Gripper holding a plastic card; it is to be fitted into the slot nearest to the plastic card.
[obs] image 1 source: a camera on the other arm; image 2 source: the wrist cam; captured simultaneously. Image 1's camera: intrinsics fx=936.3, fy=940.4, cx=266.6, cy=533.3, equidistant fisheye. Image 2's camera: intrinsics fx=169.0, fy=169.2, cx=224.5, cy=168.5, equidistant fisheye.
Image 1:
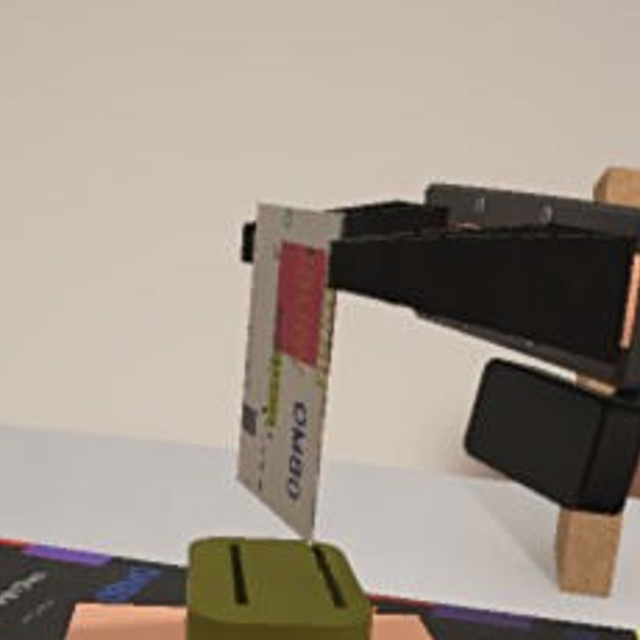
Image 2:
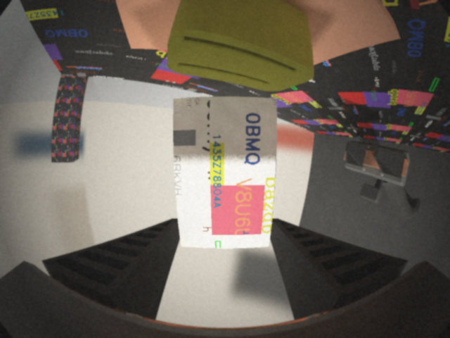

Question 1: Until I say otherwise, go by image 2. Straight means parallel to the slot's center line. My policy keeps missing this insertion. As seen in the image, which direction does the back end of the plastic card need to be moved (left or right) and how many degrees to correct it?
Left, 5 degrees

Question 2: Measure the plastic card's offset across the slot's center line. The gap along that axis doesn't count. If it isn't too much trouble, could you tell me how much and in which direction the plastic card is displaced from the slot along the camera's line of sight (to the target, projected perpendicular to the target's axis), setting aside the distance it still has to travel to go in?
9.0 mm toward the camera
